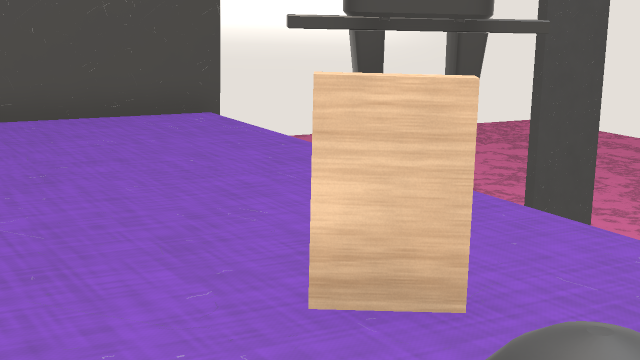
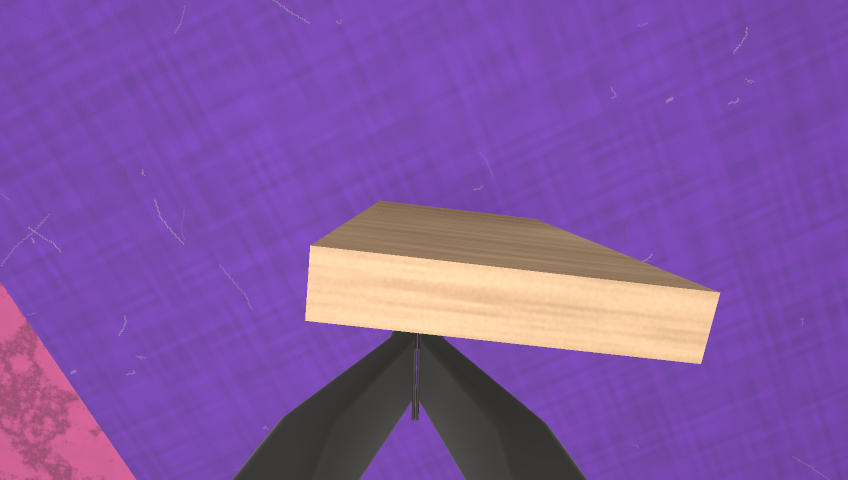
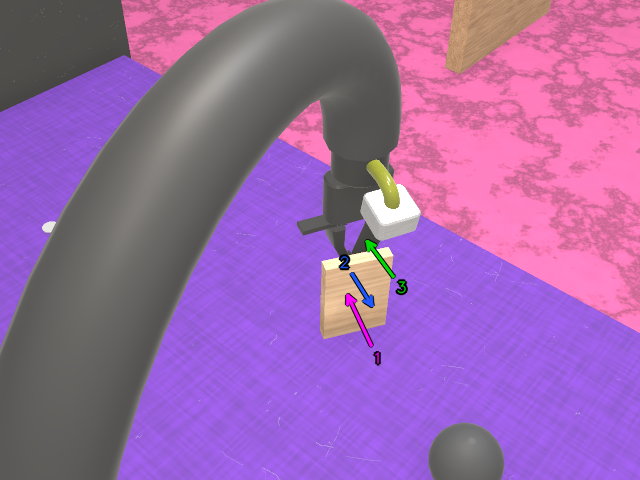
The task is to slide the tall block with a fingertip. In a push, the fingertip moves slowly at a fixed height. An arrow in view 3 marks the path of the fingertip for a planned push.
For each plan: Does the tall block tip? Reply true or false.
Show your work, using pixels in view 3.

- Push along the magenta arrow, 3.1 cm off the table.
Center of mass: (355, 294)
Path: (371, 345) to (347, 295)
The push is 3.1 cm up, and the edge of the base is 0.7 cm past the center of mass.
Tipping takes table friction over about 0.2, and most tables have more.
Answer: true
